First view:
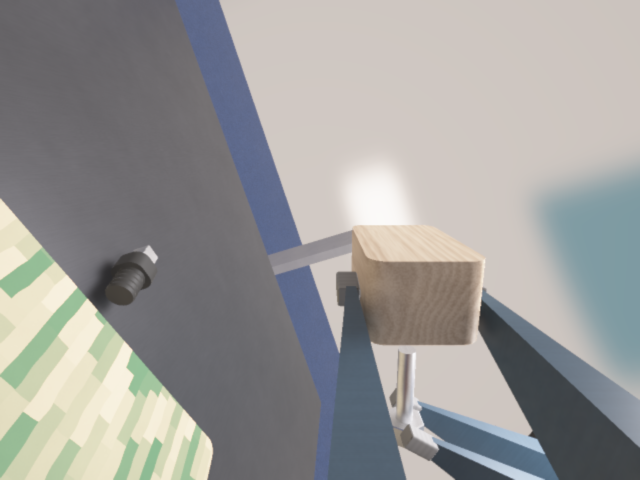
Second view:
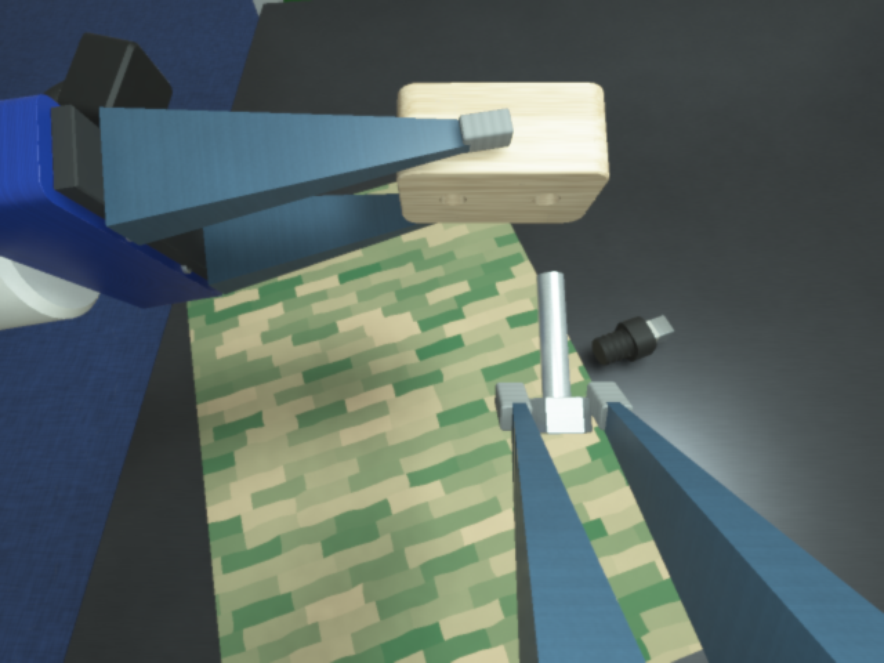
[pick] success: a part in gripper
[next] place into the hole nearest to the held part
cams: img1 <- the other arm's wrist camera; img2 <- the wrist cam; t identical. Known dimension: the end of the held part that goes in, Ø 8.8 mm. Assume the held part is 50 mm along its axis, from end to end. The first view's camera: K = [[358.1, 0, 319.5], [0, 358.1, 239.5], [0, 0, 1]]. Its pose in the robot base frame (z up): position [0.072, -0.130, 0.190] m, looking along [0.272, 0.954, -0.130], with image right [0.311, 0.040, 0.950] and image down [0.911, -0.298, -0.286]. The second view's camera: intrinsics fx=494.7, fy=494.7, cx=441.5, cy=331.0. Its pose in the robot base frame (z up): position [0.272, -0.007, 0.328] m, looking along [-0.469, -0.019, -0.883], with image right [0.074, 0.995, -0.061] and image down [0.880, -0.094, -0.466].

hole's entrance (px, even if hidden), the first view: (397, 293)
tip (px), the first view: (407, 349)
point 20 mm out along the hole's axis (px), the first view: (395, 331)
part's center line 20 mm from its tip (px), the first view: (405, 384)
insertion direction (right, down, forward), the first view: [0.00, -0.98, -0.22]
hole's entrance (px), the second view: (546, 199)
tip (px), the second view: (549, 276)
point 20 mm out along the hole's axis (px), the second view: (549, 254)
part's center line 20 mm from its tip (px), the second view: (553, 337)
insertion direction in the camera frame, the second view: [-0.01, -0.99, 0.17]
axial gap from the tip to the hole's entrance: 2.9 cm
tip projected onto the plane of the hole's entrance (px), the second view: (545, 191)
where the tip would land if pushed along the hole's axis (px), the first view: (410, 294)
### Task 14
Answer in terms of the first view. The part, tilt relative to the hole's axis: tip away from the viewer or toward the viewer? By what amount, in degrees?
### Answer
1 deg toward
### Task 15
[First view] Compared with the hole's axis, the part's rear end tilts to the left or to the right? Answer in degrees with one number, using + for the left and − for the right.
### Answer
-1
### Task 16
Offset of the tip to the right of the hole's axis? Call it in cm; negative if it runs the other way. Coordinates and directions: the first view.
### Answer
0.6
